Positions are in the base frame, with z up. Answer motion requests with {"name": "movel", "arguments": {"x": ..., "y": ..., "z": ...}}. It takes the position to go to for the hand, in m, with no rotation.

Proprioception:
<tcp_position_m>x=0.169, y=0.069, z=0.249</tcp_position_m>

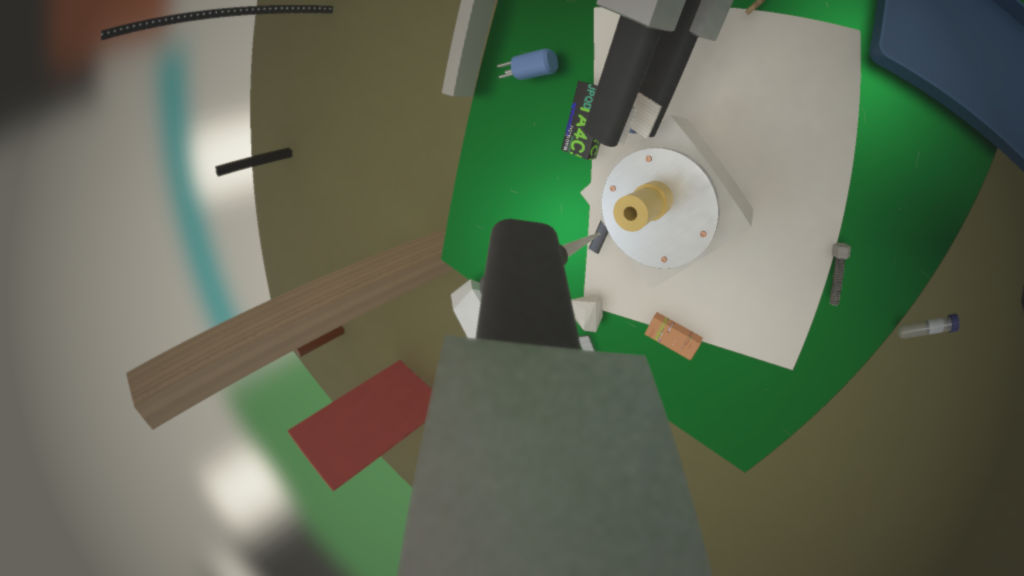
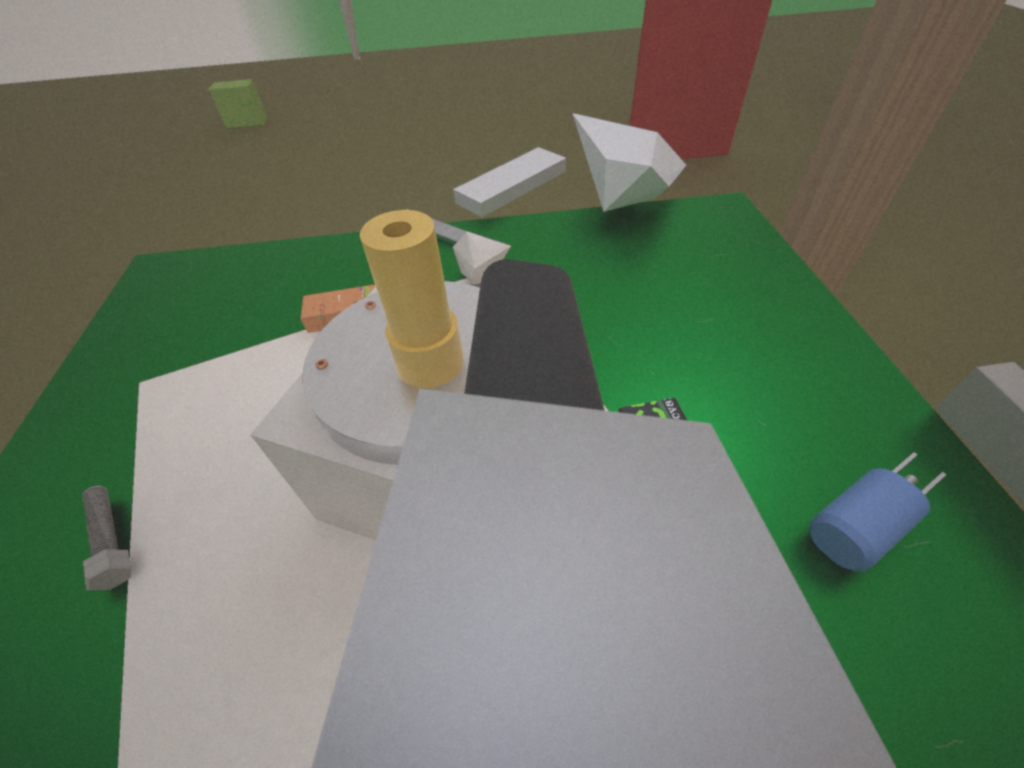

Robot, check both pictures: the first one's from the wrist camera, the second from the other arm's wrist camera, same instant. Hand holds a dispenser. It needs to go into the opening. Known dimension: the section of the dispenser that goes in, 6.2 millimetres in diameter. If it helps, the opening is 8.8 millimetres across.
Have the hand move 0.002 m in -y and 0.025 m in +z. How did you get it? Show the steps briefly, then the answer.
Now at x=0.169, y=0.069, z=0.249
Move by x=0.000, y=-0.002, z=0.025
x: 0.169 + 0.000 = 0.169
y: 0.069 - 0.002 = 0.067
z: 0.249 + 0.025 = 0.274
So: {"name": "movel", "arguments": {"x": 0.169, "y": 0.067, "z": 0.274}}
